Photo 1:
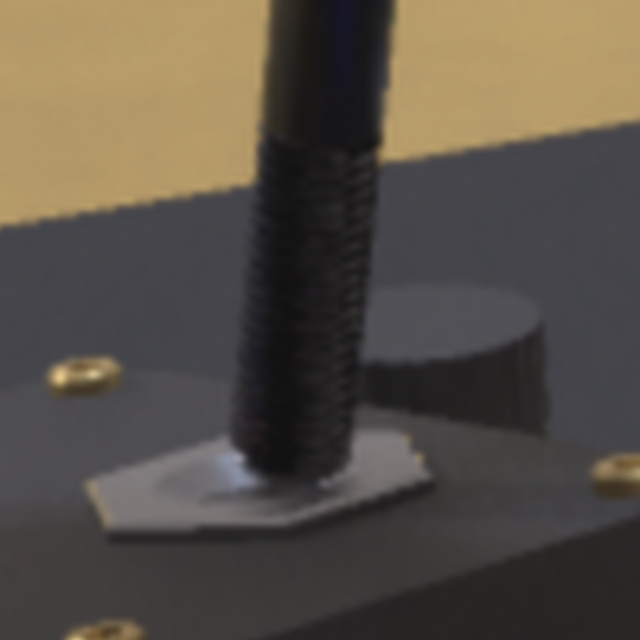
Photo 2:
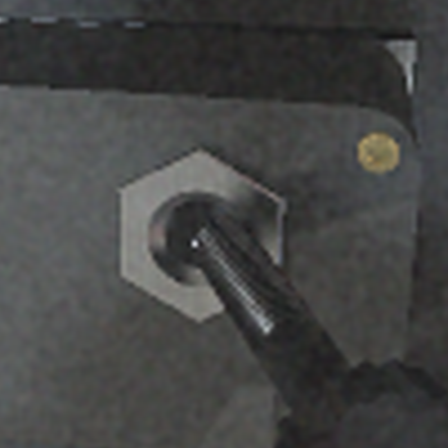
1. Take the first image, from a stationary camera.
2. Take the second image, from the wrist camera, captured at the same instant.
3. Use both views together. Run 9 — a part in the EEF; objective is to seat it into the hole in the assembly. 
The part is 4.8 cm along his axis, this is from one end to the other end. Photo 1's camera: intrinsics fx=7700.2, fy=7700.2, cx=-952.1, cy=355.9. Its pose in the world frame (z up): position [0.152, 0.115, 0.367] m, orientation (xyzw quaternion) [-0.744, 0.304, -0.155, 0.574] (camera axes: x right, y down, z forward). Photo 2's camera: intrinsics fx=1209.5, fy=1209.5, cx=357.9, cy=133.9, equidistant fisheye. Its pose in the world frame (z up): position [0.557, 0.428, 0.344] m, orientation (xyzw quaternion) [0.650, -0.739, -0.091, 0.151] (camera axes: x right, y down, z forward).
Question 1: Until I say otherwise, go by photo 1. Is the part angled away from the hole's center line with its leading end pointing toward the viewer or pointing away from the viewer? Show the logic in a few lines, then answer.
If it were straight, the part would be seen about 76° from end-on
It's seen about 55° from end-on
Its tail end leans 76 - 55 = 21° toward the viewer, so its leading end points away from the viewer
So: Away
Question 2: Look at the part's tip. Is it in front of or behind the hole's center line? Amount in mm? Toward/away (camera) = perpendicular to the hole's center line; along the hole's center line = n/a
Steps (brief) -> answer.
Photo 1: leading end at (289, 453), hole at (256, 475)
Photo 2: leading end at (221, 242), hole at (199, 240)
Let g be the gap along the axis, d the offset away from photo 1's camera, and s the offset to the right in photo 1
s ≈ 2.2 mm
In photo 1 it looks 1.1 mm out along the axis: 0.97 g + 0.24 d = 1.1
In photo 2 it looks 2.7 mm across the axis (right is positive): -0.93 d + 0.37 s = 2.7
Solving: g = 1.6 mm, d = -2.0 mm
So: In front, 2.0 mm
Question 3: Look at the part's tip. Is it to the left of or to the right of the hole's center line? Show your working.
Leading end at (289, 453), hole at (256, 475)
Gap along the axis ≈ 1.6 mm
Pushed straight in, it lands at (293, 477)
Its miss has a component of 35.6 px to the right
Scale that way ≈ 15.82 px/mm
Offset = 35.6 / 15.82 = 2.3 mm
So: Right
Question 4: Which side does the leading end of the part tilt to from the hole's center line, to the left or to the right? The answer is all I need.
Left
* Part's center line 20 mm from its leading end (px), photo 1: (314, 190)
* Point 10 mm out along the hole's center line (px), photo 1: (235, 324)
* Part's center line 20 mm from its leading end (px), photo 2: (276, 324)
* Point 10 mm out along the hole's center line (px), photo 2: (189, 274)
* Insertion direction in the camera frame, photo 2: [0.00, -0.33, 0.95]
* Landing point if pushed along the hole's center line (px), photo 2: (222, 236)
